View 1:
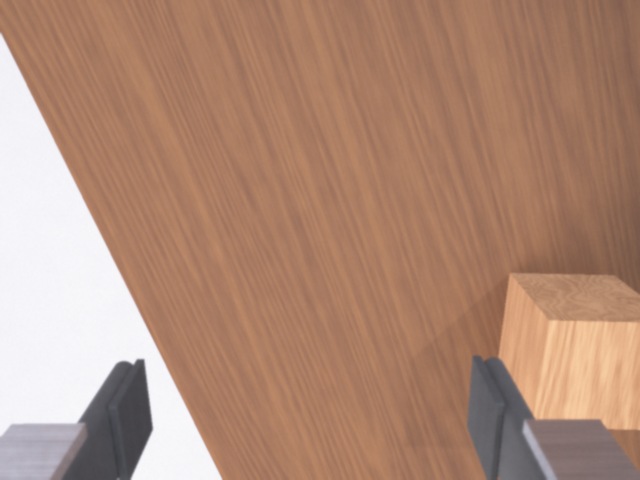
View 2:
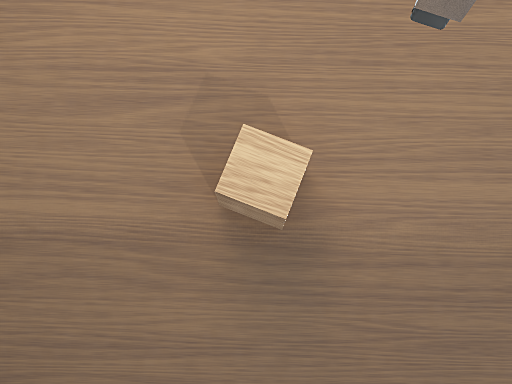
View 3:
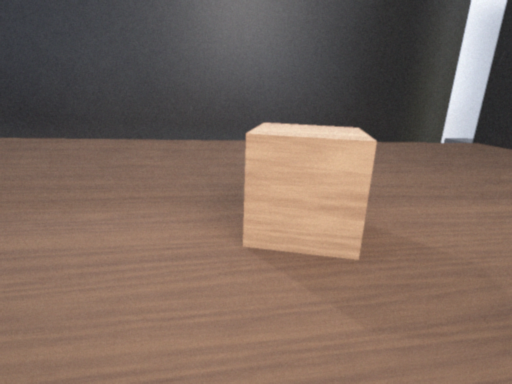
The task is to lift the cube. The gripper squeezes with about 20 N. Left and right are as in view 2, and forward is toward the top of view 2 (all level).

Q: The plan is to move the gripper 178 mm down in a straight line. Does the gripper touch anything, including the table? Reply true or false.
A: false
